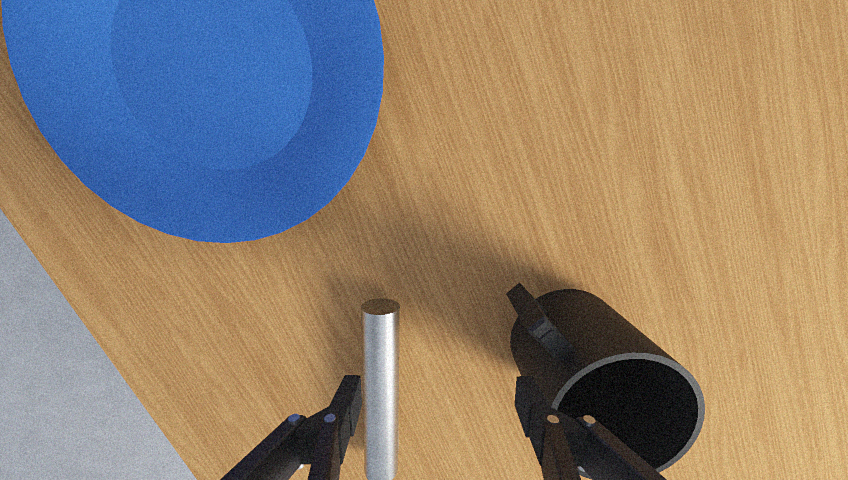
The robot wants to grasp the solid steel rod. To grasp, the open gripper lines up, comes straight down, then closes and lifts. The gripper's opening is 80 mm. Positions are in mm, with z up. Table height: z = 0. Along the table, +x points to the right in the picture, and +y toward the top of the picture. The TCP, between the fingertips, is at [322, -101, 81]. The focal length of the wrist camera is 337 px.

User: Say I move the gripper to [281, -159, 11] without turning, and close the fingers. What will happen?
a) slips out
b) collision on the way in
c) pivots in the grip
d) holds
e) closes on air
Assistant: d

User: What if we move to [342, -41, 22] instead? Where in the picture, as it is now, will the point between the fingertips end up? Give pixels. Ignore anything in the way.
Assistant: [466, 248]

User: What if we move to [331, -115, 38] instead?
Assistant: [449, 364]
